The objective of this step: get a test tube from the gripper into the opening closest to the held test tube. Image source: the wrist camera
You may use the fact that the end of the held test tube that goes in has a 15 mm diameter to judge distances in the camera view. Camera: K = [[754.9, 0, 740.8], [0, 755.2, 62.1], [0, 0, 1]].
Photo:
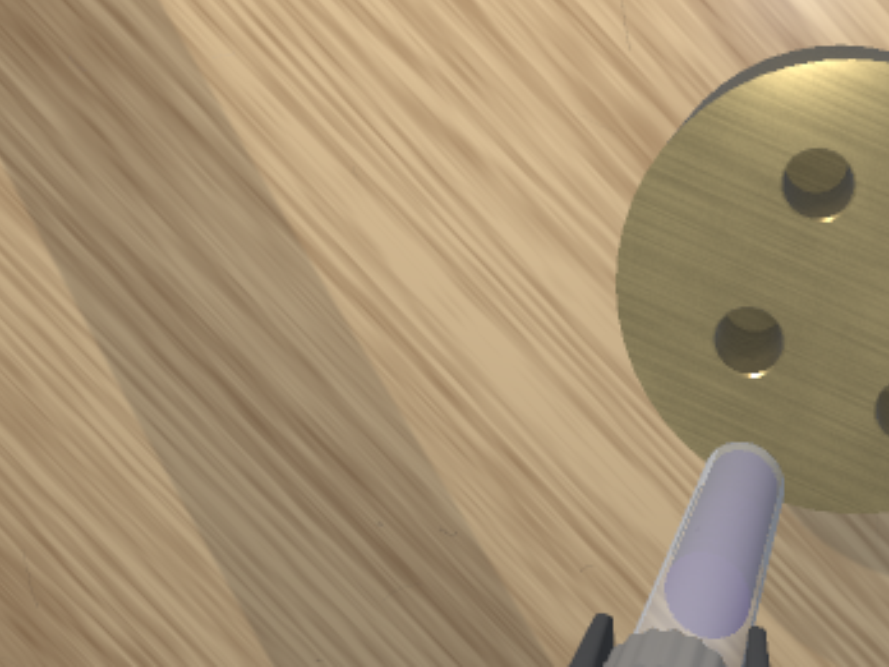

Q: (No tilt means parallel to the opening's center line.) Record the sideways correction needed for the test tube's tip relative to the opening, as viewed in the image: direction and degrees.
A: Left, 7°

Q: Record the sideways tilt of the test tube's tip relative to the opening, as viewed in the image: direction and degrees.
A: Right, 7°

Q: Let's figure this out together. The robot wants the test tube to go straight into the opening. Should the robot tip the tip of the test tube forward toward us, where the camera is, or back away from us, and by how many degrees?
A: Forward toward us, 3 degrees.

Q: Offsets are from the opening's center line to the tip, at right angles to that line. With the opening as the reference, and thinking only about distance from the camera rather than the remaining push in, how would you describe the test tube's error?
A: Further from the camera than the target

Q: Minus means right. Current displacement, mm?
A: -2.6 mm

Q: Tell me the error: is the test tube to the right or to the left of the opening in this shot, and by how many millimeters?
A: To the right, 2.6 millimeters

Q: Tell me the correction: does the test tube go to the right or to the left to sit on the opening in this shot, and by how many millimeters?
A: To the left, 2.6 millimeters
